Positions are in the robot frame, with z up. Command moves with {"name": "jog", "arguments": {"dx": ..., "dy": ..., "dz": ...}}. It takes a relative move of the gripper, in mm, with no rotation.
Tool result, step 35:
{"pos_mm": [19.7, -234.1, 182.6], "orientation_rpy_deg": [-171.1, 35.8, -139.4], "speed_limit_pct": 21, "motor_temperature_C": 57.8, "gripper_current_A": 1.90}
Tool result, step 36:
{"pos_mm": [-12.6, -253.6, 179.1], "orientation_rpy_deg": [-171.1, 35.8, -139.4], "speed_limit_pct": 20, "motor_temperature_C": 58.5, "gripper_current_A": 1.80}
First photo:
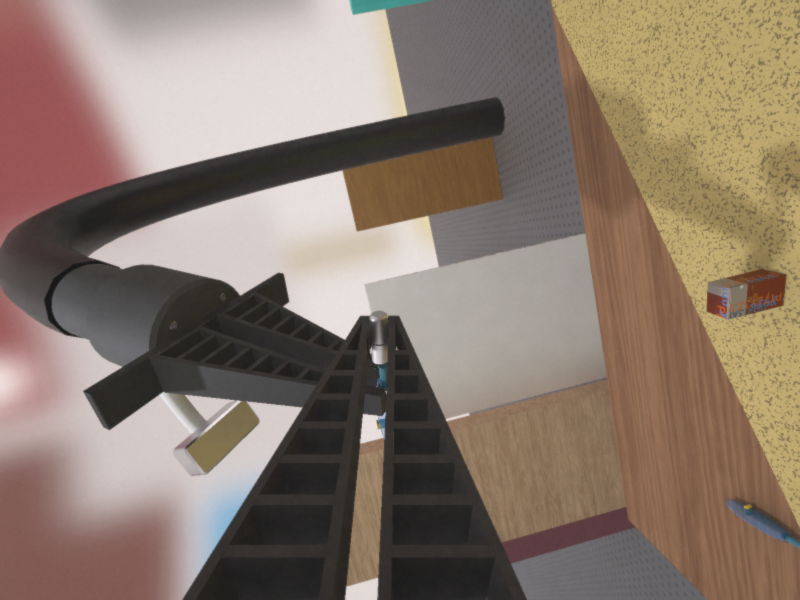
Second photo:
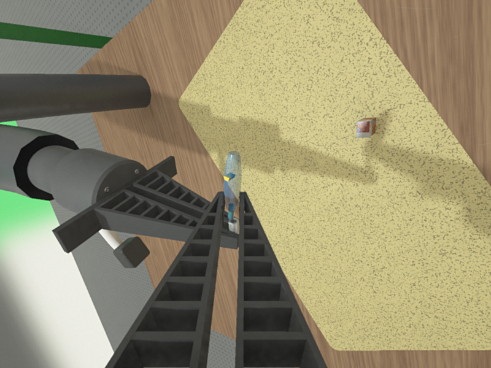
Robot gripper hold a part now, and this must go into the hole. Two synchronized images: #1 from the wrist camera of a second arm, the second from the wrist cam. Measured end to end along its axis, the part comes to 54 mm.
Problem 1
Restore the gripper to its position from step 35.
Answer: {"name": "jog", "arguments": {"dx": 32.3, "dy": 19.5, "dz": 3.5}}

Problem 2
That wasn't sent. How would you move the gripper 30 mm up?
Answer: {"name": "jog", "arguments": {"dx": 0.0, "dy": 0.0, "dz": 30.0}}
